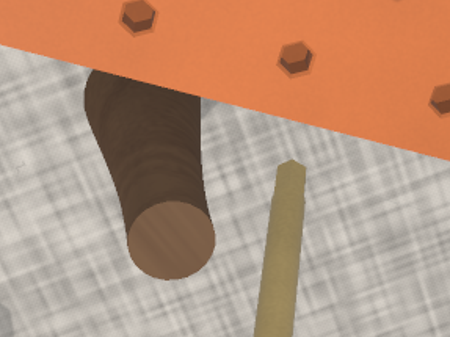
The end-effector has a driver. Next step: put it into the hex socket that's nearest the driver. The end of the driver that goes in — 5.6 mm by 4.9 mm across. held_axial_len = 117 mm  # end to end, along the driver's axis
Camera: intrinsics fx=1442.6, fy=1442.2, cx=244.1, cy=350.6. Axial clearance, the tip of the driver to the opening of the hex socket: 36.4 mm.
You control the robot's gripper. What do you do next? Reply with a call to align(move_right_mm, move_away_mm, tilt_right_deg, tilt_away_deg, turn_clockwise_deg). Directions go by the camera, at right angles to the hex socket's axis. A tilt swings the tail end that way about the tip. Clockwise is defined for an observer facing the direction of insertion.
align(5.6, -6.1, 9, -3, 15)
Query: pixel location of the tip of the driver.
(291, 172)
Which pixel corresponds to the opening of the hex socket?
(296, 59)
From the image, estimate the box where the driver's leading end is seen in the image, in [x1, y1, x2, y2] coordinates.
[277, 158, 306, 186]
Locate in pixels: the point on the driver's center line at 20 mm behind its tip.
(284, 233)
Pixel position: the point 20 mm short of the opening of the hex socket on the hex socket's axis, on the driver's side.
(306, 97)
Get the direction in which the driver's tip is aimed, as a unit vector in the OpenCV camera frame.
[0.08, -0.58, 0.81]
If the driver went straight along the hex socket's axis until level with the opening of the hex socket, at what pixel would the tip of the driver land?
(275, 96)
